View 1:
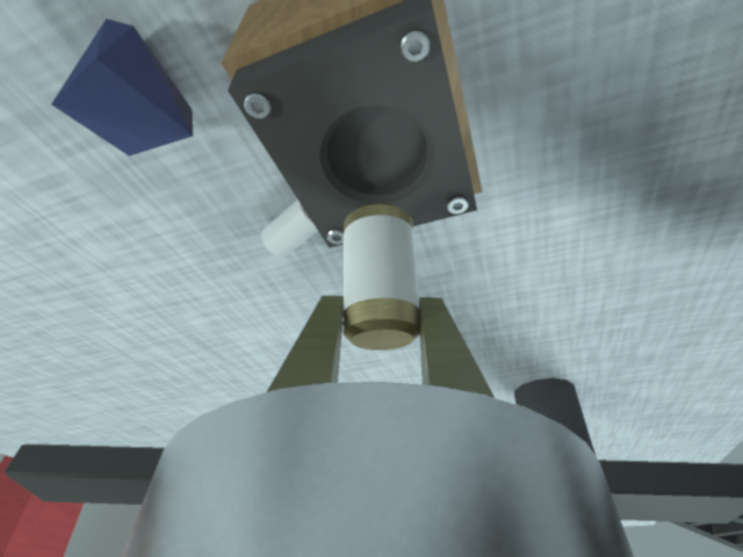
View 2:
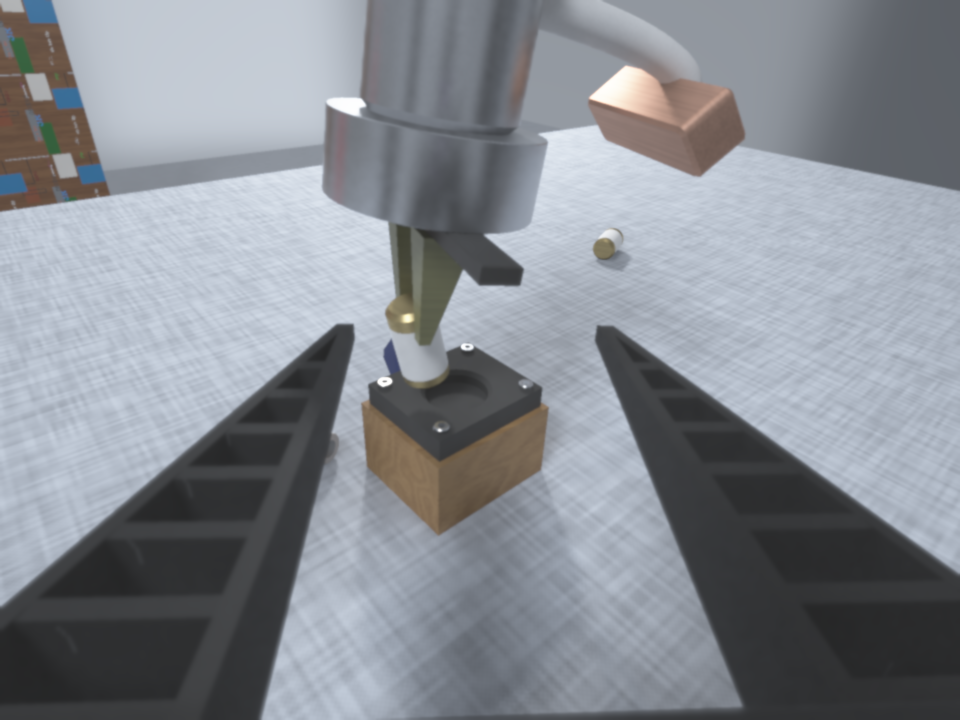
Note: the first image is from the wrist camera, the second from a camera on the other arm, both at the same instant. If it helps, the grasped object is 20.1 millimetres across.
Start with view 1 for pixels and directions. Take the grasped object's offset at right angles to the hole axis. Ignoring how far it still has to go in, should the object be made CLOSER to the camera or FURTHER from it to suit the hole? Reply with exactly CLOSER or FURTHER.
CLOSER

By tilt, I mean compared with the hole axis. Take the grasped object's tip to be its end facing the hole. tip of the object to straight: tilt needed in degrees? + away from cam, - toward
+12°

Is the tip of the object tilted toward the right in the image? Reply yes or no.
no

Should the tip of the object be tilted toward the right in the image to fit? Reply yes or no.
yes

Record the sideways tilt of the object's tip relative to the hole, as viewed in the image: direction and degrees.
Left, 2°
